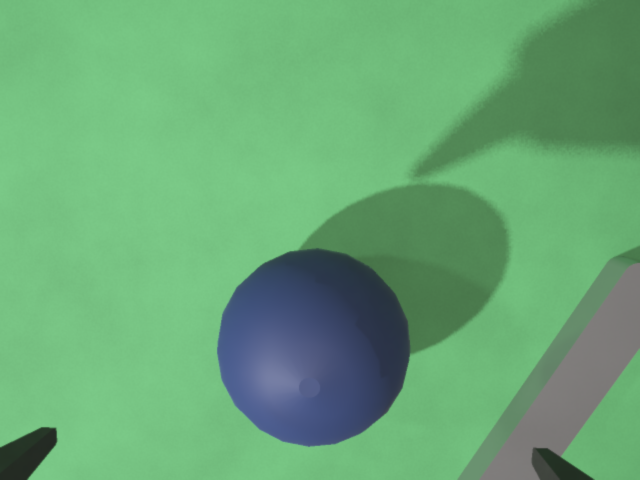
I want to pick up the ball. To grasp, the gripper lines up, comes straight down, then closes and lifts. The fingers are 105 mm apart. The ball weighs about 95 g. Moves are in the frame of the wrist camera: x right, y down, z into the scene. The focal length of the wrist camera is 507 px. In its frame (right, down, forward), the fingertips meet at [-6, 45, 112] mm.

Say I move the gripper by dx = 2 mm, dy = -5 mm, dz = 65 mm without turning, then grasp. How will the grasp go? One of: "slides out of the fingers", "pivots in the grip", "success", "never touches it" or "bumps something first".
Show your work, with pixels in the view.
Open fingertips: [159, 348] and [460, 360]
Their height above the table: 37 mm
Way in: clear.
The fingers overlap it by 30 mm from their tips.
Width at the pads: 66 mm
Once gripped, the pads press on it about 15° from head-on.
Weight: about 95 g
Center of mass: [314, 343], 3 mm horizontally from the middle of where it's gripped
The pads can hold that.
Answer: success

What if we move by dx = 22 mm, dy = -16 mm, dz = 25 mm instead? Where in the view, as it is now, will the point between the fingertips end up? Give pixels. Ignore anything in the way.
[378, 348]

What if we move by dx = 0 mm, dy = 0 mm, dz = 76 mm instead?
[303, 361]

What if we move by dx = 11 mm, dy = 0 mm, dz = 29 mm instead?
[336, 402]

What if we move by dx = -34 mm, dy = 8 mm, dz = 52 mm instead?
[194, 404]
